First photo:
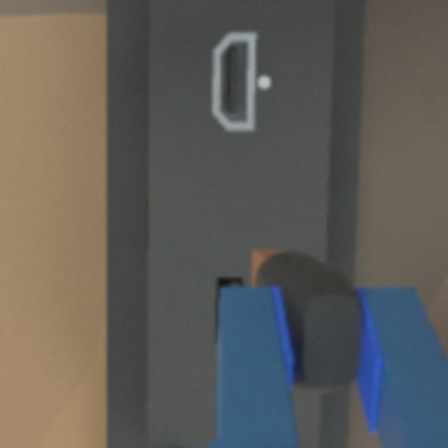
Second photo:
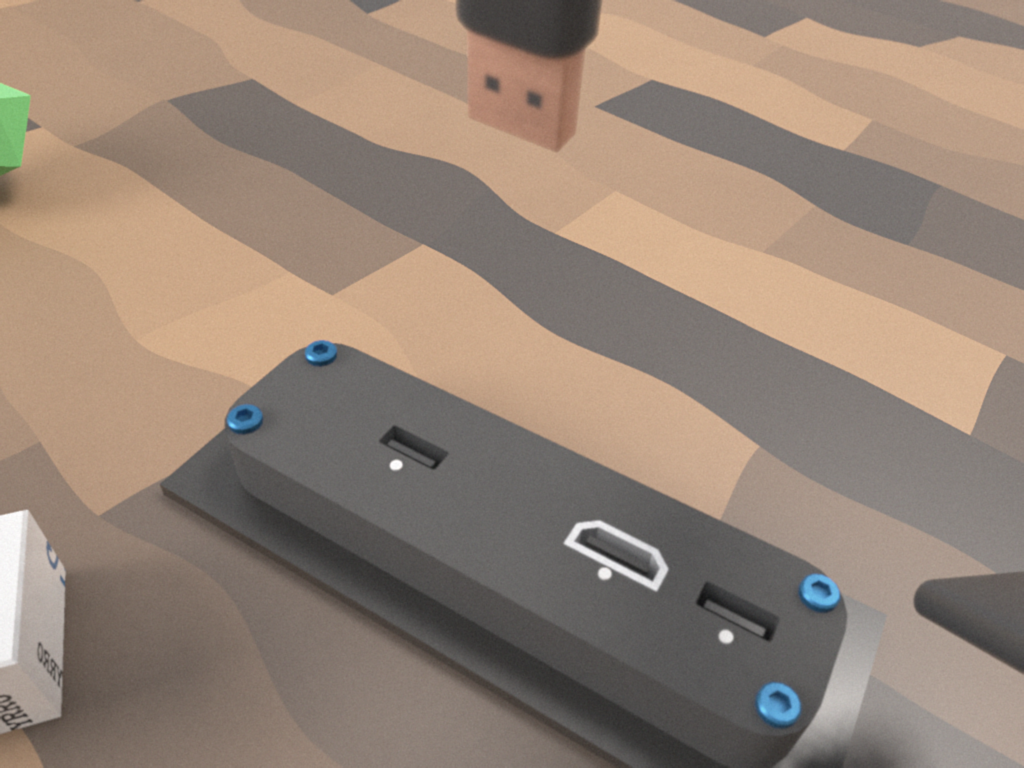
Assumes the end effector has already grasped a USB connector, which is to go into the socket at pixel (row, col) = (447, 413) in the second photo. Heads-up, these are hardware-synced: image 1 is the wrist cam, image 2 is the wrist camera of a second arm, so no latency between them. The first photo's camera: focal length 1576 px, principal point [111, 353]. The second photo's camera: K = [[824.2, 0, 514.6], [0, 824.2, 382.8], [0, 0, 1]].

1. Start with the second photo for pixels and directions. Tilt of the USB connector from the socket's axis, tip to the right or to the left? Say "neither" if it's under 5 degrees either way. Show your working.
Tip at [521, 126]
10 mm back along its center line: [525, 45]
If it were straight, that would be at [526, 39]
The difference has a component of 1.6 px to the left
At about 9.38 px/mm, that's 1.6 / 9.38 = 0.2 mm
Its tail end leans asin(0.2 / 10) = 1° that way, so its tip points to the right
Final answer: neither

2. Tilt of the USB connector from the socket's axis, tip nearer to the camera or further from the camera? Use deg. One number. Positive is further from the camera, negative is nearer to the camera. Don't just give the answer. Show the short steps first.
Tip at [521, 126]
10 mm back along its center line: [525, 45]
If it were straight, that would be at [526, 39]
The difference has a component of 5.0 px nearer to the camera
At about 3.98 px/mm, that's 5.0 / 3.98 = 1.3 mm
Its tail end leans asin(1.3 / 10) = 7° that way, so its tip points further from the camera
Final answer: 7

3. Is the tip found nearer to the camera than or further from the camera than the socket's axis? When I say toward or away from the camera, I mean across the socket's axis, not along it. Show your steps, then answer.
The second photo: tip at [521, 126], socket at [413, 447]
The first photo: tip at [268, 292], socket at [229, 310]
Let g be the gap along the axis, d the offset away from the second photo's camera, and s the offset to the right in the second photo
s ≈ 15.4 mm
In the second photo it looks 36.0 mm out along the axis: 0.65 g + 0.76 d - 0.06 s = 36.0
In the first photo it looks 5.8 mm across the axis (right is positive): -0.96 d - 0.27 s = 5.8
Solving: g = 68.9 mm, d = -10.4 mm
Final answer: Nearer

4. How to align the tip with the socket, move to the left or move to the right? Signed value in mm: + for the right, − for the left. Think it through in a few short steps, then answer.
Tip at [521, 126], socket at [413, 447]
Gap along the axis ≈ 68.8 mm
Pushed straight in, it lands at [500, 491]
Its miss has a component of 86.6 px to the right
Scale that way ≈ 5.63 px/mm
Offset = 86.6 / 5.63 = 15.4 mm
Final answer: -15.4
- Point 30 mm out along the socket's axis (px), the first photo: [242, 351]
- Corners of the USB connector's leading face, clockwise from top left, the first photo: [252, 249], [284, 249], [283, 334], [251, 335]
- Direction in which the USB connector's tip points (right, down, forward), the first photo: [-0.11, -0.20, 0.97]
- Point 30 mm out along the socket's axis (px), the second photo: [406, 322]
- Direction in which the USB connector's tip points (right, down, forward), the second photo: [-0.04, 0.61, 0.79]
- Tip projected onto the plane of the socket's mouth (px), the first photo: [231, 210]

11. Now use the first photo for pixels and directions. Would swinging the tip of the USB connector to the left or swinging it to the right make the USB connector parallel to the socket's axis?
Right
